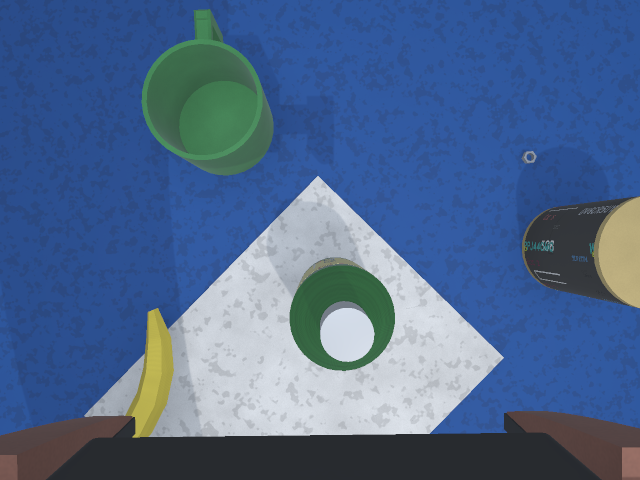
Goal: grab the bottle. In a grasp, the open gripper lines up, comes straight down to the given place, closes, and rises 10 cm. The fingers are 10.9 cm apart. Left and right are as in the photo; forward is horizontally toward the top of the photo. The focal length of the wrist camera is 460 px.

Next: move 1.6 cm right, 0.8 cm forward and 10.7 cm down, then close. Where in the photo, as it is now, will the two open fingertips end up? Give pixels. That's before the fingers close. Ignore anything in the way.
(246, 327) and (453, 325)

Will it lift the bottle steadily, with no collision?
Yes.

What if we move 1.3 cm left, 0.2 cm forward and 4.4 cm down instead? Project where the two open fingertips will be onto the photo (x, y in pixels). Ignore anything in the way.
(145, 375) and (424, 372)

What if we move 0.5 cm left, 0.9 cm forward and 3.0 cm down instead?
(155, 367) and (456, 364)

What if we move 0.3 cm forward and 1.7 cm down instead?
(156, 394) and (482, 390)

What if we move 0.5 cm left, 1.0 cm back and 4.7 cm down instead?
(170, 403) and (444, 399)

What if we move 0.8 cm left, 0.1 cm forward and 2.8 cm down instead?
(144, 390) and (448, 386)

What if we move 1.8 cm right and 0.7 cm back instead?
(195, 448) and (563, 443)

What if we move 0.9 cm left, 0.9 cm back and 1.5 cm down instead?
(127, 435) and (458, 431)

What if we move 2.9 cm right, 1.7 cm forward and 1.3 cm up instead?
(223, 382) and (630, 377)
